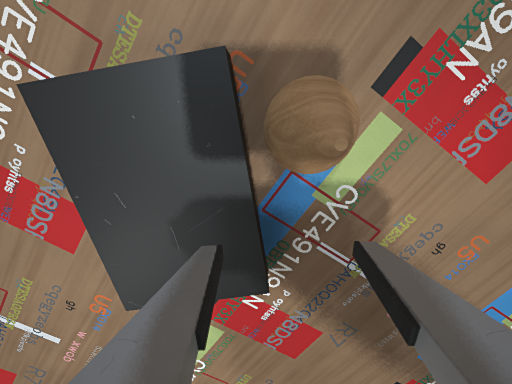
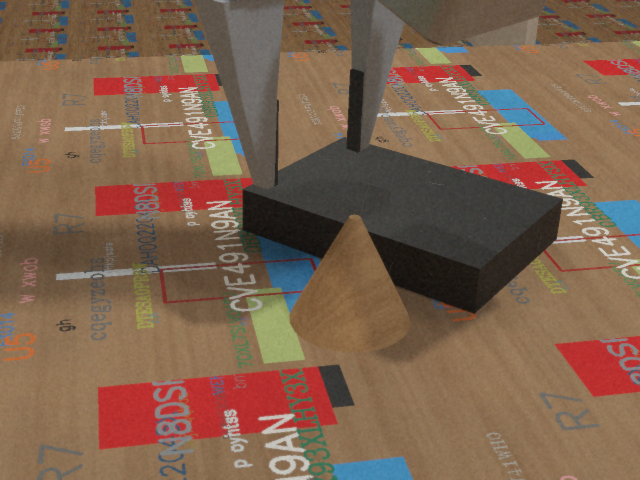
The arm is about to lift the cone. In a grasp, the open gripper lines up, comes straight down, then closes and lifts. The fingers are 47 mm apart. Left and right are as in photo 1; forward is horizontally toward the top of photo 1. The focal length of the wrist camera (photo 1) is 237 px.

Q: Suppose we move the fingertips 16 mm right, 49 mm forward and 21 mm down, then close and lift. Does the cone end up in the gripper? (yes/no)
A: no
